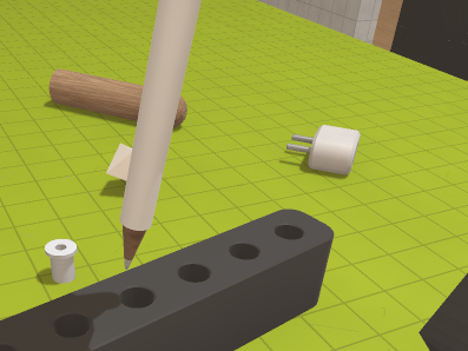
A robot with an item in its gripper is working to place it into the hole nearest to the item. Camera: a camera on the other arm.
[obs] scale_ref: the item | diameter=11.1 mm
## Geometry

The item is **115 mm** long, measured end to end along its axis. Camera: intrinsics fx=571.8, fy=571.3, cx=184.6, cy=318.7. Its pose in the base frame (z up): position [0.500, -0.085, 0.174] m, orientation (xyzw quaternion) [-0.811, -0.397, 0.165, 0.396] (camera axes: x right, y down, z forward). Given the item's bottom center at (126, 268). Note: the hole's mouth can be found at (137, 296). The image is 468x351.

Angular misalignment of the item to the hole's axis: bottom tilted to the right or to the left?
left

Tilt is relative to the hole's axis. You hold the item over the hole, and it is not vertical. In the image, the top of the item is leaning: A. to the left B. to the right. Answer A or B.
B

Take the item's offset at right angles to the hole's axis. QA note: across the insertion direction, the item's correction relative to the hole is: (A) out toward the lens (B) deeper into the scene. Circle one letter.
B

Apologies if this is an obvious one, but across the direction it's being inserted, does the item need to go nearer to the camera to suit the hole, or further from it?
further

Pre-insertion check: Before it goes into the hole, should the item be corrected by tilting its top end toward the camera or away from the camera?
Its top end should be tilted 1.8° away from the camera.

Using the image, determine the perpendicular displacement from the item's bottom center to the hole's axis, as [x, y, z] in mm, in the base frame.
[0.7, 4.2, 0.0]

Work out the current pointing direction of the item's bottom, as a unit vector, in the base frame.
[-0.13, -0.13, -0.98]

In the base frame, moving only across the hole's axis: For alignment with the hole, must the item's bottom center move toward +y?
yes
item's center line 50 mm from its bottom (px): (151, 141)
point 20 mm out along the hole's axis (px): (136, 252)
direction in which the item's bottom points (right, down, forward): [-0.22, 0.74, 0.63]
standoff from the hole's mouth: 14.2 mm
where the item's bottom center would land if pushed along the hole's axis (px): (127, 299)
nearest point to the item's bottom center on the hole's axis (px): (136, 265)
